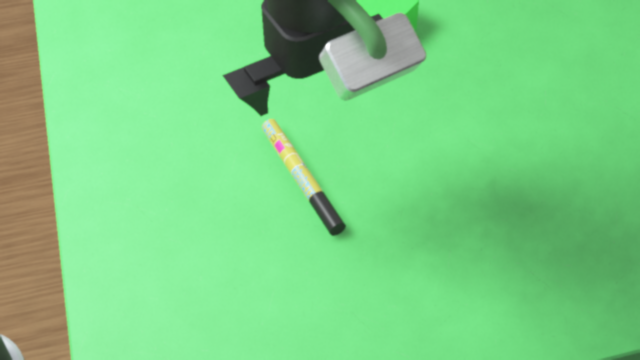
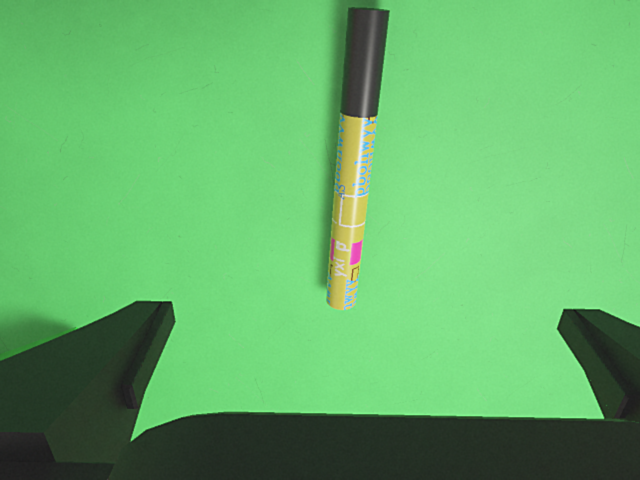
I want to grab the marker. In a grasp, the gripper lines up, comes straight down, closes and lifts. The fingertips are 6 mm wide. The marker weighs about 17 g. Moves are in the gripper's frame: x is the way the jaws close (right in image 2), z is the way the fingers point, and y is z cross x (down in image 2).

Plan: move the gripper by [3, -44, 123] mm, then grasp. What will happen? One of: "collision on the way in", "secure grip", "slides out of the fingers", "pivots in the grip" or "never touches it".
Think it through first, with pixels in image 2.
Open fingertips: [253, 30] and [461, 33]
Their height above the table: 6 mm
Way in: clear.
The fingers overlap it by 10 mm from their tips.
Width at the pads: 15 mm
Once gripped, the pads press on it head-on.
Weight: about 17 g
Center of mass: [352, 177], 61 mm horizontally from the middle of where it's gripped
The pads can hold that.
Answer: secure grip

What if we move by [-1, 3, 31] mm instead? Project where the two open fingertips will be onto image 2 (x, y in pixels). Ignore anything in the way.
[204, 247] and [503, 252]

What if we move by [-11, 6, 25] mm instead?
[163, 271] and [471, 276]

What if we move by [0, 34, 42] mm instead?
[225, 312] and [475, 316]

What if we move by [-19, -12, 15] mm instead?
[104, 228] and [462, 235]

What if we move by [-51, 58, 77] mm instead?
[125, 302] and [322, 306]

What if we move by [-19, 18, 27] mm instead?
[145, 299] and [435, 304]

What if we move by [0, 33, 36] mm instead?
[220, 322] and [482, 327]
